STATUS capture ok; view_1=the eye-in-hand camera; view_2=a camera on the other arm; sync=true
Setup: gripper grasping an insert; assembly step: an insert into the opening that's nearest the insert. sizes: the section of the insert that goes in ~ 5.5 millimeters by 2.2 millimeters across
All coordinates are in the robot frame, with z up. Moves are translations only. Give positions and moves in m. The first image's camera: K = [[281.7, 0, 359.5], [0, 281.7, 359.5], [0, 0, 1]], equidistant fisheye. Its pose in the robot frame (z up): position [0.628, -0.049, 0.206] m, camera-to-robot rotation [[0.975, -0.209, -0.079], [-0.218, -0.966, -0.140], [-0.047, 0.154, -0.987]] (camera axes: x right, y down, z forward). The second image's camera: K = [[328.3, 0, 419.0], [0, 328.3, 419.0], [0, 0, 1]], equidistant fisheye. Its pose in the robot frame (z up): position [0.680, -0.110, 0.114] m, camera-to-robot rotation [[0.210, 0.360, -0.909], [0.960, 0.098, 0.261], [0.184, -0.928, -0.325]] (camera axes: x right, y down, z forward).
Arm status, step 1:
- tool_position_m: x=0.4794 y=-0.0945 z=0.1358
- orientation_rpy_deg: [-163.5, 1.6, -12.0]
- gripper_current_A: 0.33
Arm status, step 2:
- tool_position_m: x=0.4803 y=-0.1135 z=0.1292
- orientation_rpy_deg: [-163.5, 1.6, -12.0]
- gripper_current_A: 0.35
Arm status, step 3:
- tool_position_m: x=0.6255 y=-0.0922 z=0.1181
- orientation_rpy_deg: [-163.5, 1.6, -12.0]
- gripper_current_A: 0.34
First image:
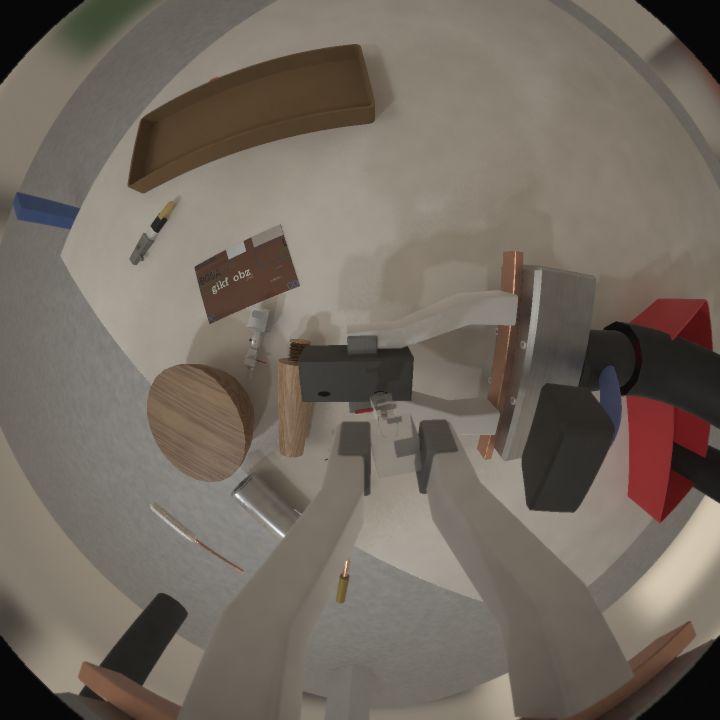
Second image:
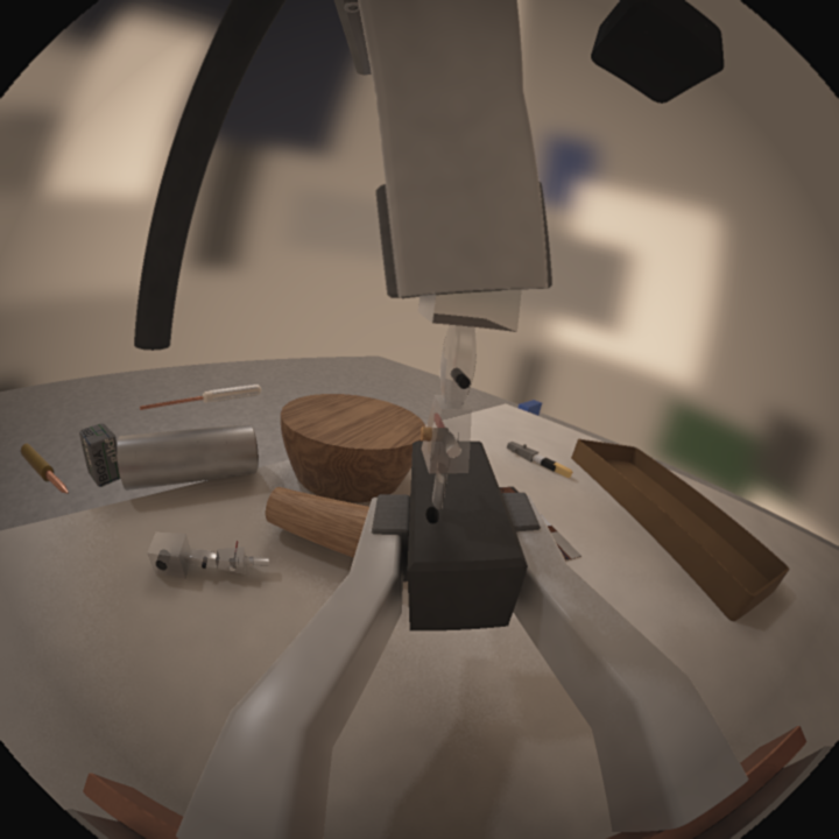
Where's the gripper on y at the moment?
-0.0922 m
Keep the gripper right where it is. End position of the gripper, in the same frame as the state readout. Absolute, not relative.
x=0.6255 y=-0.0922 z=0.1181
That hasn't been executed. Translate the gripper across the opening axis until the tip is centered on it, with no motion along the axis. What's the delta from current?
x=0.0005 y=-0.0012 z=-0.0002
